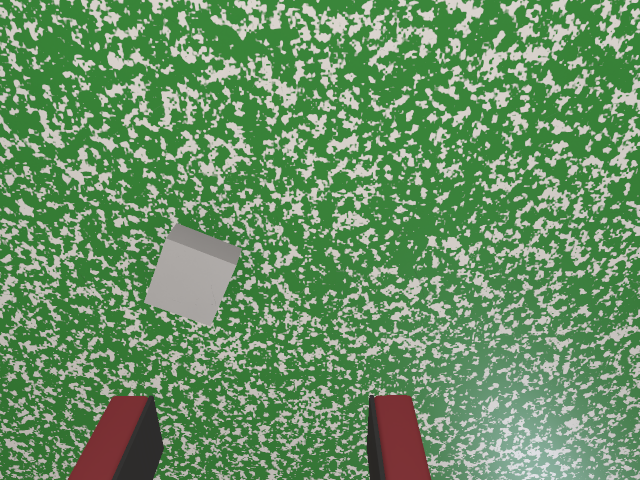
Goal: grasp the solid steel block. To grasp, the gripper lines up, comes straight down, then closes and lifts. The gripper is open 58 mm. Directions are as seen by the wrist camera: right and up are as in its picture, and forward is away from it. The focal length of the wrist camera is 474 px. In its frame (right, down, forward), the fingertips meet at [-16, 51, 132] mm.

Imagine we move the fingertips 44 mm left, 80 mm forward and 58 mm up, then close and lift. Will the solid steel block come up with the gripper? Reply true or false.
false

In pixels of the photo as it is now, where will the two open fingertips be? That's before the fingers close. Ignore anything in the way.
[121, 223] and [252, 222]

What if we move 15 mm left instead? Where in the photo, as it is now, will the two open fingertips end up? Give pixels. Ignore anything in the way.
[106, 422] and [315, 421]

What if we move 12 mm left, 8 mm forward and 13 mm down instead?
[127, 454] and [323, 453]

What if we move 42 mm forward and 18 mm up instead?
[197, 328] and [356, 328]

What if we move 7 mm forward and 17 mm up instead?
[166, 356] and [365, 356]

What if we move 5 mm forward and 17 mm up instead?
[165, 355] and [366, 354]

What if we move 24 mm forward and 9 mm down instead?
[183, 423] and [360, 422]

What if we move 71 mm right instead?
[414, 422] and [622, 421]

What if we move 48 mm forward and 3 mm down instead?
[202, 381] and [355, 380]
